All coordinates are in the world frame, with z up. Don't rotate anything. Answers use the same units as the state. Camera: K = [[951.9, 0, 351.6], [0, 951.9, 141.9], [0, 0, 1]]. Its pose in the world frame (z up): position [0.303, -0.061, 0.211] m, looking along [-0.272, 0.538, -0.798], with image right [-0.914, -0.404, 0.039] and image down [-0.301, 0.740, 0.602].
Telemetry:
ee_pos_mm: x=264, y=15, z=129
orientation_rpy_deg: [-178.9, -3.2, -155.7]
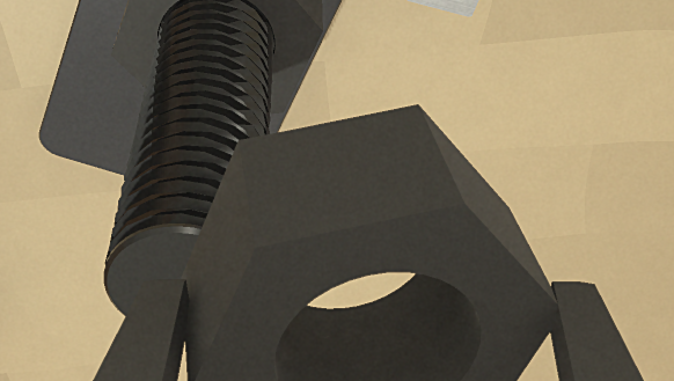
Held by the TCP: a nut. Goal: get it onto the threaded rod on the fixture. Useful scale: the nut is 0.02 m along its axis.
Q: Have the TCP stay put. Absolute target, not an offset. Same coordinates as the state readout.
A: x=264, y=15, z=129
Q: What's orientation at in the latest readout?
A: [-178.9, -3.2, -155.7]
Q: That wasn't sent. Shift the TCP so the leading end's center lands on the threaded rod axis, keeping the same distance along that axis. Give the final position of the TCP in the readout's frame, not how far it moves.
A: x=280, y=39, z=129
